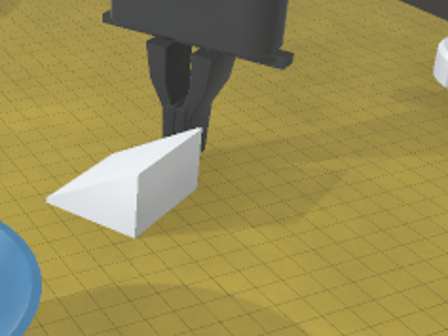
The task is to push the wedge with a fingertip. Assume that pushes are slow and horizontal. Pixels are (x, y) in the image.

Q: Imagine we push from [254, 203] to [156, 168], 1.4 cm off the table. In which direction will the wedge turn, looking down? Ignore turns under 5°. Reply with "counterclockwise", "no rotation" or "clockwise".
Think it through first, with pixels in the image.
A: In the image, it goes mostly left.
The center of mass is at [136, 179].
The push's line passes above the center of mass.
Pushing left, above the center of mass, turns it counterclockwise.
Answer: counterclockwise
